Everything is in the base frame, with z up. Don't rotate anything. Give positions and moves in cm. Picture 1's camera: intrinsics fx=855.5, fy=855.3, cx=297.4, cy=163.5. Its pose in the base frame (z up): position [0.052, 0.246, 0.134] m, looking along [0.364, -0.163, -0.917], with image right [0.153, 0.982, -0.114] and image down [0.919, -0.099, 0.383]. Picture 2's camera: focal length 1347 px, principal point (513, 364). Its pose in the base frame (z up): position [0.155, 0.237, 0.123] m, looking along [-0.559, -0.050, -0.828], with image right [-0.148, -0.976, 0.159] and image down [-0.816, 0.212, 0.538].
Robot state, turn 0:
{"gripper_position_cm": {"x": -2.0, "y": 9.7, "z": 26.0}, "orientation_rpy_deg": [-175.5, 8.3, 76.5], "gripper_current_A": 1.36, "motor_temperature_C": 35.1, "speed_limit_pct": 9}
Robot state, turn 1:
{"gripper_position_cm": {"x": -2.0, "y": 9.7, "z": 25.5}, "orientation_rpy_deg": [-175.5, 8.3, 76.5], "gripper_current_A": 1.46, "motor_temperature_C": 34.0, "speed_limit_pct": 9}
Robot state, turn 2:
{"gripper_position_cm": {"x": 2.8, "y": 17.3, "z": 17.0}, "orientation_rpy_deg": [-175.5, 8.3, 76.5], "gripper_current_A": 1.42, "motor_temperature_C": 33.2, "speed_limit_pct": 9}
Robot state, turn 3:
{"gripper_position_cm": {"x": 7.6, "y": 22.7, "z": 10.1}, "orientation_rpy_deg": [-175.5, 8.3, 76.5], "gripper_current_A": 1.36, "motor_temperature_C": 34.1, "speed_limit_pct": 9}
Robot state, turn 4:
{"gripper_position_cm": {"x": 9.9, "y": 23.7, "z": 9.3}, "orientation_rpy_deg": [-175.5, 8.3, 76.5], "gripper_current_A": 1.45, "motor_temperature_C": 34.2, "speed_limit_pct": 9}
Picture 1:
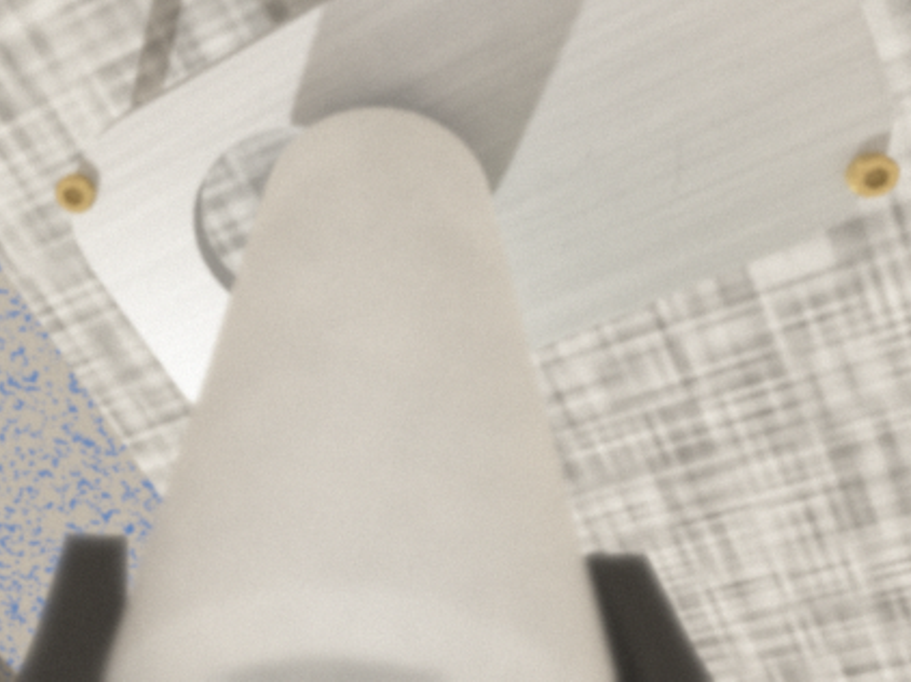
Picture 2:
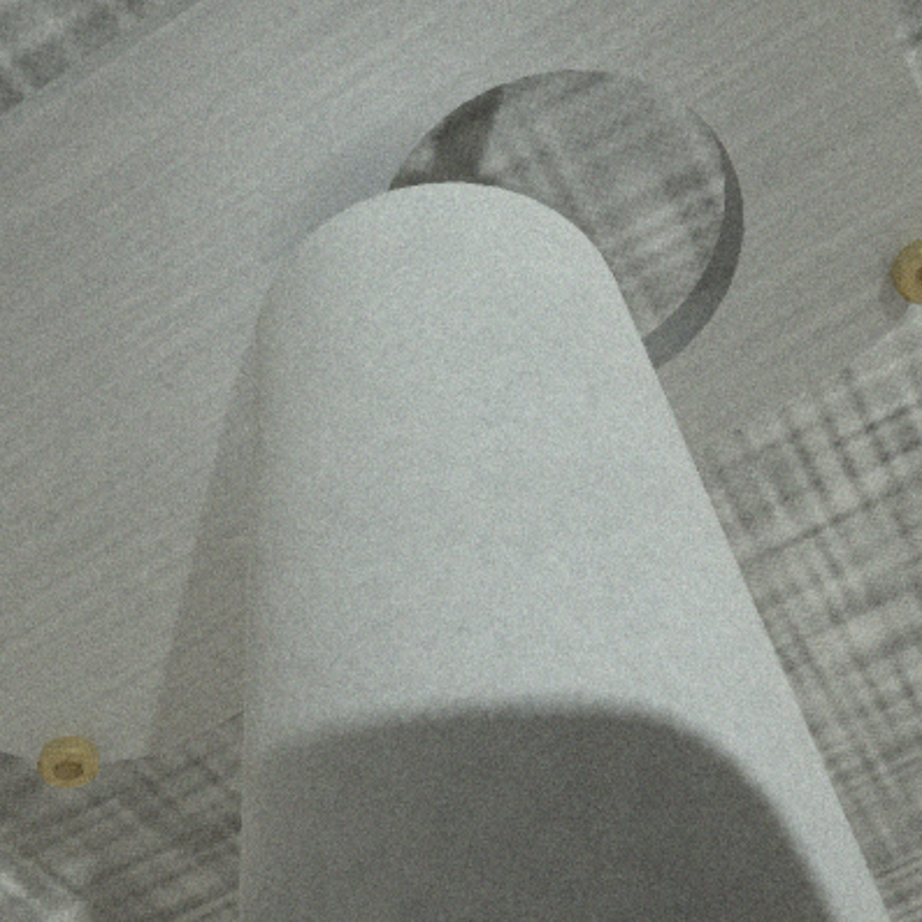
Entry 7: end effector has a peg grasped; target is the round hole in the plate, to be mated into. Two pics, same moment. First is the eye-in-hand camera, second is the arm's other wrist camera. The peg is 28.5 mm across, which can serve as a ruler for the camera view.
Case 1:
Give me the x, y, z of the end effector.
{"x": 9.9, "y": 23.7, "z": 9.3}
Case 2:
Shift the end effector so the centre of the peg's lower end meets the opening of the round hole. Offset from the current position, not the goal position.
{"x": 0.4, "y": -1.1, "z": -0.3}
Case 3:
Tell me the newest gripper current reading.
1.45 A
